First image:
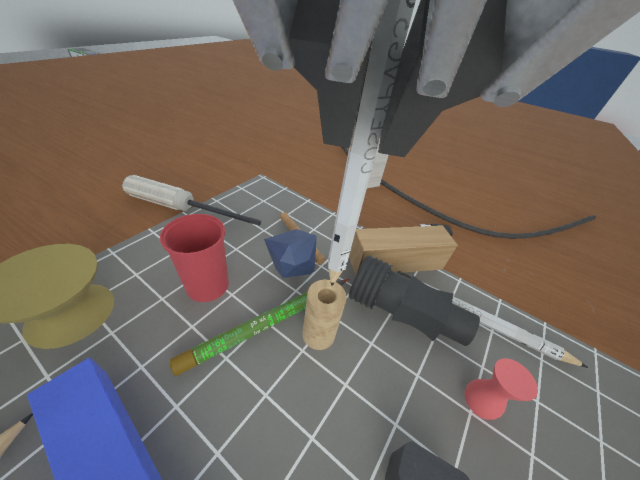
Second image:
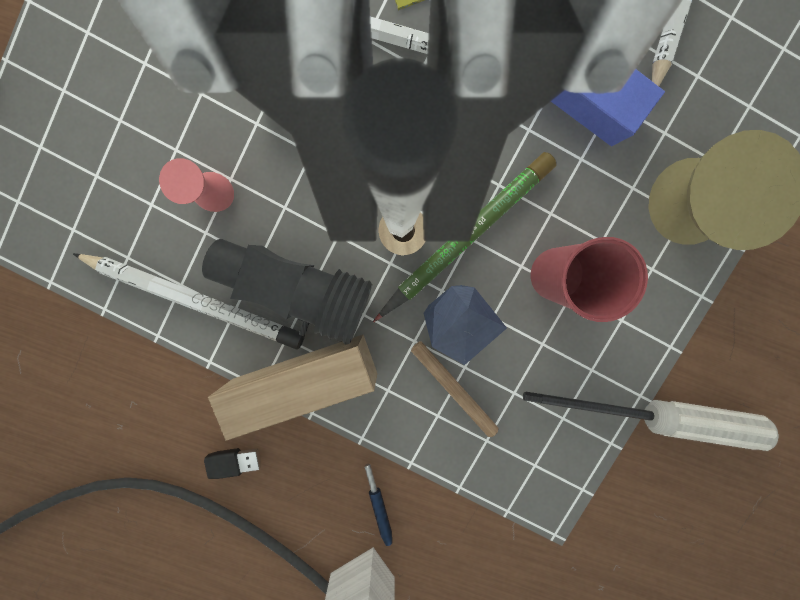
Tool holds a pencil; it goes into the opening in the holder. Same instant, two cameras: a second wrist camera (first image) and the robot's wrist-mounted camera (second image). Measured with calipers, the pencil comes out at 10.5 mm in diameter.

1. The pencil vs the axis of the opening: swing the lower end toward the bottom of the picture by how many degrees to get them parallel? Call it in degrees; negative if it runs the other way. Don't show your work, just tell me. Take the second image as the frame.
0.0
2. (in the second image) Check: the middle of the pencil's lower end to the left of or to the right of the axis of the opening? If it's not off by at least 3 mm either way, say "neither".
neither
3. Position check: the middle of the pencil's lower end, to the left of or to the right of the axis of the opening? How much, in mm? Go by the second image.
1.5 mm left
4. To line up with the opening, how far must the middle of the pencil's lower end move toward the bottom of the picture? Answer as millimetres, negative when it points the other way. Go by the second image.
0.4
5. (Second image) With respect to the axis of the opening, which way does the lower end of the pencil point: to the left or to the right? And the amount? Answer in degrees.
0.0°
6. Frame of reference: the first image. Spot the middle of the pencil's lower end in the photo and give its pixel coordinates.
(331, 285)
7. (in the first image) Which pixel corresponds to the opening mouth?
(327, 295)
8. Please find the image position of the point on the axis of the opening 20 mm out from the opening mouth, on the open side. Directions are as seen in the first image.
(331, 273)
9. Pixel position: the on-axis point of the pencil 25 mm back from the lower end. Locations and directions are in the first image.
(338, 255)
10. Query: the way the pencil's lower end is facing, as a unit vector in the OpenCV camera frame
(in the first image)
[-0.11, 0.73, 0.68]
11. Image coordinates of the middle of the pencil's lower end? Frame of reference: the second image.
(400, 227)
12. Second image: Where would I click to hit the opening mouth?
(403, 230)
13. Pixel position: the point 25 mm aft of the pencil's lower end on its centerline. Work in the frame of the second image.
(400, 223)
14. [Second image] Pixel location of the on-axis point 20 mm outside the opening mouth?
(403, 227)
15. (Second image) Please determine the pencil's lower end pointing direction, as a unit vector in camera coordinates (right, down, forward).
[0.00, -0.11, 0.99]
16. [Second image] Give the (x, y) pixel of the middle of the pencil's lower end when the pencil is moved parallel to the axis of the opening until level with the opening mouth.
(400, 229)
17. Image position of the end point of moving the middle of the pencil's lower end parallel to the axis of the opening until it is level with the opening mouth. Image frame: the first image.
(329, 296)
